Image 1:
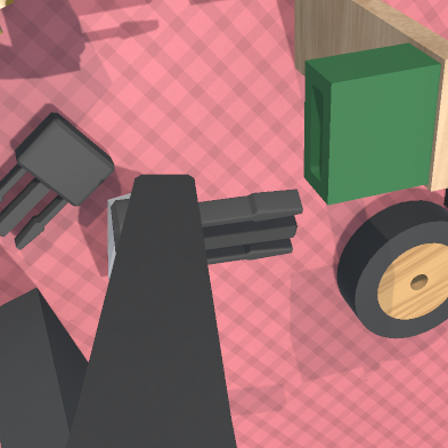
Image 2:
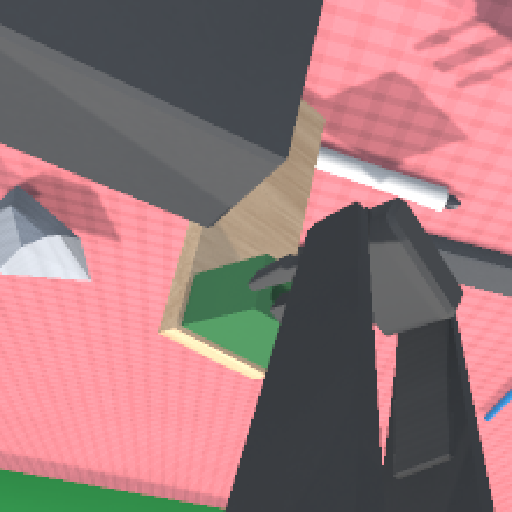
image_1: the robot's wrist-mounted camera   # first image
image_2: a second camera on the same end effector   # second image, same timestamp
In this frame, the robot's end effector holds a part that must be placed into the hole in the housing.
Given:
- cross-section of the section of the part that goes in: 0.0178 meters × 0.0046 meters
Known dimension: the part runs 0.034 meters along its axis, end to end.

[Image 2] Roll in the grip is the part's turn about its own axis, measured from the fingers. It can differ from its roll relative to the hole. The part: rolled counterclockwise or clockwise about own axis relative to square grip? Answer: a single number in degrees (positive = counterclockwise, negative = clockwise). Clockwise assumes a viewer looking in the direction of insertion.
-15.0
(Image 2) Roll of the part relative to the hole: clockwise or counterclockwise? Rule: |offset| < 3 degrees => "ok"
clockwise
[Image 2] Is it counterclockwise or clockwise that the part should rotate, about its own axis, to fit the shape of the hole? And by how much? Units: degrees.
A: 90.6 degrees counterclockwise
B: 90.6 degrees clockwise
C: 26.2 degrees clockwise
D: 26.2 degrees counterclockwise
D
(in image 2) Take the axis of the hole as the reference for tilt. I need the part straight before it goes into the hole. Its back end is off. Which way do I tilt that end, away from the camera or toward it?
Toward the camera.
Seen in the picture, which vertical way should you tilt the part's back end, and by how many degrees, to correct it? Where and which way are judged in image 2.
Down, 5.0°
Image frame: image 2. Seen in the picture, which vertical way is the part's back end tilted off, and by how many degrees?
Up, 5.0°
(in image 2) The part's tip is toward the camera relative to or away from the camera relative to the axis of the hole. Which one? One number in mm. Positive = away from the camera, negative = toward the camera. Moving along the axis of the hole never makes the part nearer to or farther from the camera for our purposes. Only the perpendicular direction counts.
-16
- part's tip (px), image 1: (294, 222)
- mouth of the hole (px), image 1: (316, 133)
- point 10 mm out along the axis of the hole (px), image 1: (267, 143)
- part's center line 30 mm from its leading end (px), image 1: (138, 243)
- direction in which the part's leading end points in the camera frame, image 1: [0.98, -0.14, 0.13]
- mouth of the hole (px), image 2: (305, 307)
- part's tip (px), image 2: (278, 310)
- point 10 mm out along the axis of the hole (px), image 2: (341, 298)
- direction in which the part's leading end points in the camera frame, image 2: [-0.82, 0.28, 0.51]
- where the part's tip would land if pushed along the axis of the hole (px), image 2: (249, 316)
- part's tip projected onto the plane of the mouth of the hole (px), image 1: (332, 214)
